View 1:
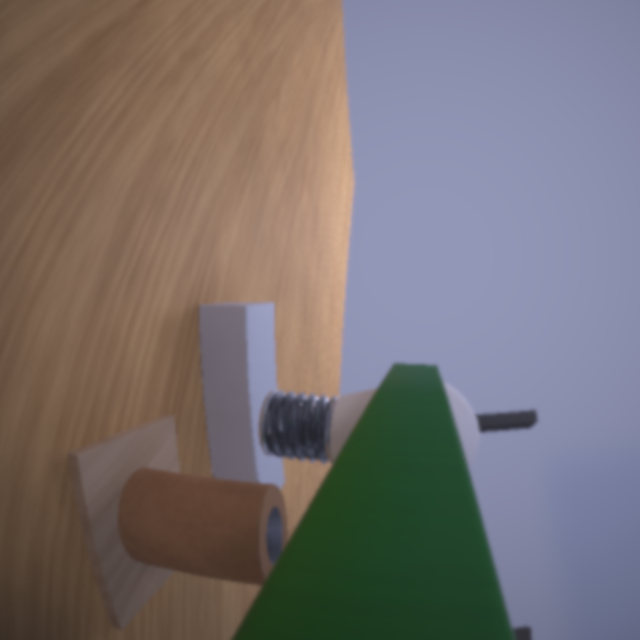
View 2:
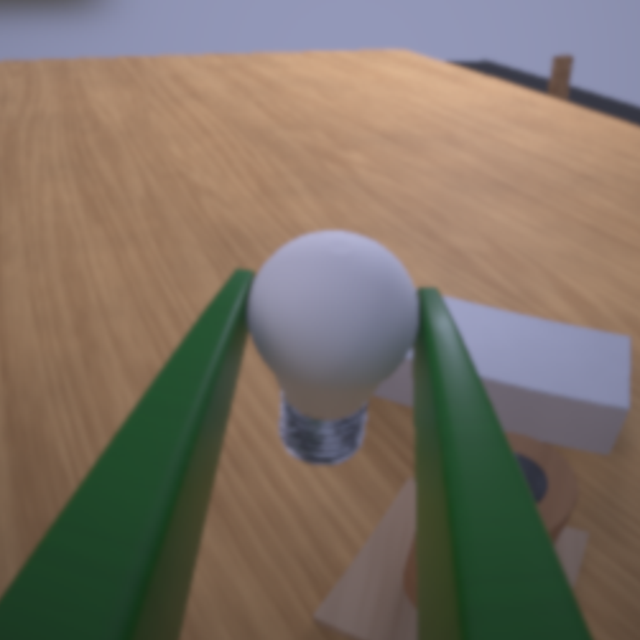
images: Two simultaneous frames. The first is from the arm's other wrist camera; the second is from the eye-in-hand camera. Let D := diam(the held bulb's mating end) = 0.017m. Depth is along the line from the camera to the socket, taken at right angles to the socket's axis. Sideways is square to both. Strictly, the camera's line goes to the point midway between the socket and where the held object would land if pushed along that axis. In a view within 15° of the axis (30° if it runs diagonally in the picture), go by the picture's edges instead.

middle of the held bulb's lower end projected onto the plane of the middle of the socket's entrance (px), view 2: (319, 451)
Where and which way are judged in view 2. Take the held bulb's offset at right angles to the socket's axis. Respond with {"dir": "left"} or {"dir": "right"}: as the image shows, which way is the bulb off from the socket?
{"dir": "left"}
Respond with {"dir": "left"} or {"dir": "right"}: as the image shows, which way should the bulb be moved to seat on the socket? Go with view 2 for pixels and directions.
{"dir": "right"}
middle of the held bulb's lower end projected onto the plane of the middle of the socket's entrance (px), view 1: (250, 421)
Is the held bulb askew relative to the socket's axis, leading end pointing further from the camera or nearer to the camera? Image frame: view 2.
further
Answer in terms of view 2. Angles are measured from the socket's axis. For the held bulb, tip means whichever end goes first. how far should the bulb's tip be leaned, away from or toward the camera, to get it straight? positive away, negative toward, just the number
-6°
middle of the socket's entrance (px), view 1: (275, 535)
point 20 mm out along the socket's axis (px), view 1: (344, 539)
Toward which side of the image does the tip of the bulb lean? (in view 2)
Left
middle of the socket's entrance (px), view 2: (506, 480)
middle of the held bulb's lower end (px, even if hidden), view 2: (320, 436)
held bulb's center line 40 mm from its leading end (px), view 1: (437, 437)
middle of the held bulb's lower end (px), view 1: (270, 422)
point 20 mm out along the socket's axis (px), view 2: (530, 414)
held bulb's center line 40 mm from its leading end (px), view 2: (335, 292)
